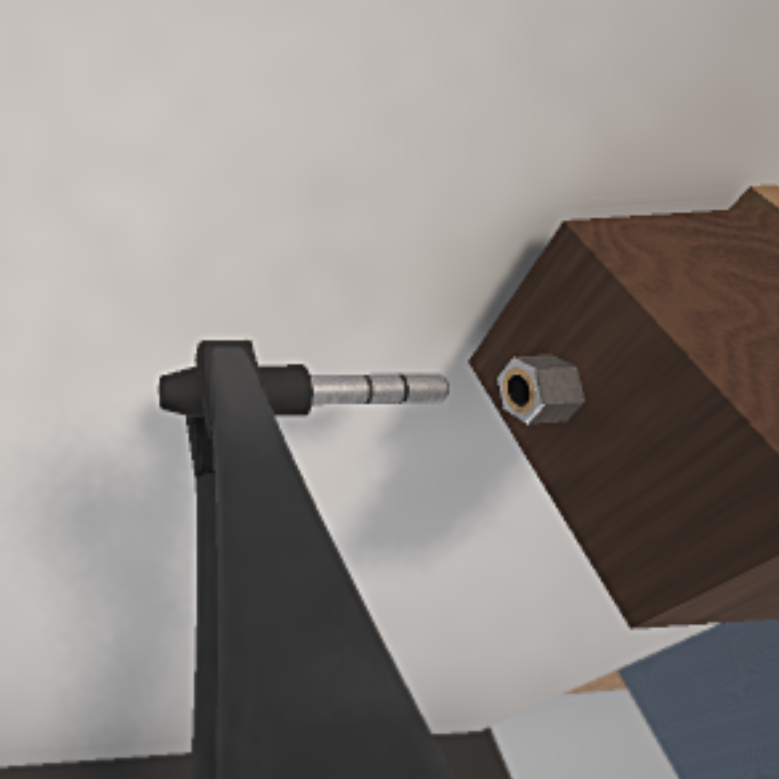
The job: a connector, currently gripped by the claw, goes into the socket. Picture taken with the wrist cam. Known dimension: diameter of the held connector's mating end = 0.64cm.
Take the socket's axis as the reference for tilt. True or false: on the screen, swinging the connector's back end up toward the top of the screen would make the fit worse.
True
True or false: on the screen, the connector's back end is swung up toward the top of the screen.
True
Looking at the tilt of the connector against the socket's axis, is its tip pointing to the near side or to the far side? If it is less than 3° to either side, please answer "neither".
neither
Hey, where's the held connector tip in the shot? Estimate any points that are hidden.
(443, 387)
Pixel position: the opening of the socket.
(518, 390)
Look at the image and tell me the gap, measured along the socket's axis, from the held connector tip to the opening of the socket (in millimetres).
16 mm
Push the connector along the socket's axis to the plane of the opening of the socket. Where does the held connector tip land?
(515, 382)
